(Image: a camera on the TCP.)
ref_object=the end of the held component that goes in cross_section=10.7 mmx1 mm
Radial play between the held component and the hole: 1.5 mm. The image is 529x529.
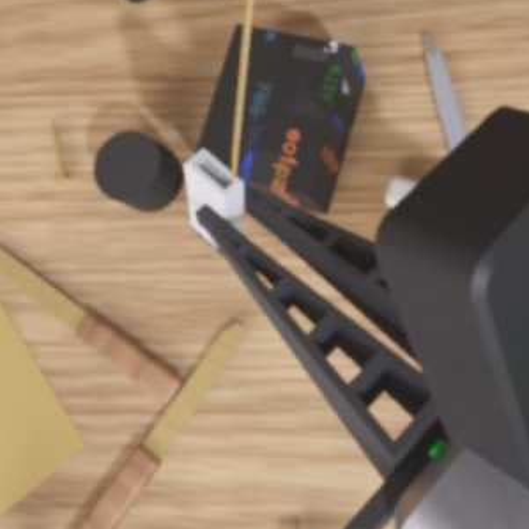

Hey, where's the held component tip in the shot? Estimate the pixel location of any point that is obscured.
(232, 176)
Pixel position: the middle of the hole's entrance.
(213, 172)
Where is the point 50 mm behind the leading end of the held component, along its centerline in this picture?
(244, 49)
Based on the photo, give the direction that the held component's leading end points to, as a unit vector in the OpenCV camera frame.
[-0.11, 0.64, 0.76]
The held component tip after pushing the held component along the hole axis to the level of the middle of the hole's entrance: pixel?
(233, 191)
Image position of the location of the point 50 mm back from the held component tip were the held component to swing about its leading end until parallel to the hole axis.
(231, 72)
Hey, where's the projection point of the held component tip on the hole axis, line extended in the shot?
(212, 156)
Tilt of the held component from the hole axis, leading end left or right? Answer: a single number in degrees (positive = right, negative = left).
-4
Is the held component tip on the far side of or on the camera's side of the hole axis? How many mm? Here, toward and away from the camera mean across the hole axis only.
camera's side, 7.2 mm
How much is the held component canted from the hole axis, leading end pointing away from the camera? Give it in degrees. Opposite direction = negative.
-9
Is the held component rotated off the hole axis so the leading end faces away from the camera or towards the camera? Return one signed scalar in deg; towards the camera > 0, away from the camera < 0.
9
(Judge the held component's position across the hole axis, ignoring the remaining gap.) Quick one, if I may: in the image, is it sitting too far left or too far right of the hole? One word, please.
right
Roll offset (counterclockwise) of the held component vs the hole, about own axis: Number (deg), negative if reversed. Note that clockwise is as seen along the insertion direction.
-47
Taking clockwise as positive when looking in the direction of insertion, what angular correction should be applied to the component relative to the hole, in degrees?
-47°
